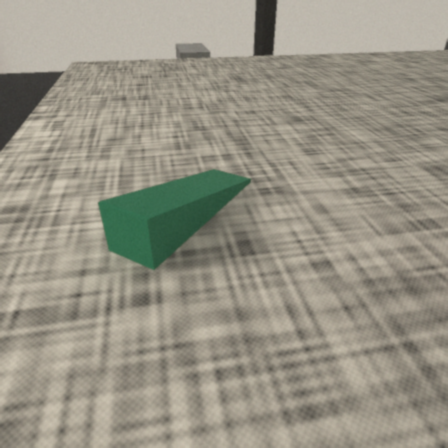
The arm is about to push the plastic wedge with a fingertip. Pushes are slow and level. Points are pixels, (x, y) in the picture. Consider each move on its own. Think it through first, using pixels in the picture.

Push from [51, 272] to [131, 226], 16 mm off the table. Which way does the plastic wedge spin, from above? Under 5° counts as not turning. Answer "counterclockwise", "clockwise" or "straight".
Center of mass: [174, 208]
Looking along the push, its line passes 1 mm right of the center of mass.
That leaves almost no lever to turn it.
Answer: straight

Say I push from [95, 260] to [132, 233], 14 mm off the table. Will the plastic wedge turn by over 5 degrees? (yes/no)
Center of mass: [174, 208]
The line of the push goes through the center of mass.
That leaves almost no lever to turn it.
Answer: no

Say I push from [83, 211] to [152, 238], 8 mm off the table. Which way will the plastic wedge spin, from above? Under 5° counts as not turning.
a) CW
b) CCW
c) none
Center of mass: [174, 208]
Looking along the push, its line passes 27 mm right of the center of mass.
Pushing on the right turns it counterclockwise.
Answer: b

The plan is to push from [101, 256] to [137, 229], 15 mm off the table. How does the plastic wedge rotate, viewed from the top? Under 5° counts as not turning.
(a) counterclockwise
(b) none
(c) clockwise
Center of mass: [174, 208]
The line of the push goes through the center of mass.
That leaves almost no lever to turn it.
Answer: b

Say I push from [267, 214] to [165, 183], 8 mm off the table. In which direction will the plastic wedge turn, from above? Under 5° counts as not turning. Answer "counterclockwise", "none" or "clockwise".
Center of mass: [174, 208]
Looking along the push, its line passes 26 mm right of the center of mass.
Pushing on the right turns it counterclockwise.
Answer: counterclockwise

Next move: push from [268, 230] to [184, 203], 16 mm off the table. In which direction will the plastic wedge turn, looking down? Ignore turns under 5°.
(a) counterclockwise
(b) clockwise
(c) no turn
Center of mass: [174, 208]
Looking along the push, its line passes 1 mm right of the center of mass.
That leaves almost no lever to turn it.
Answer: c
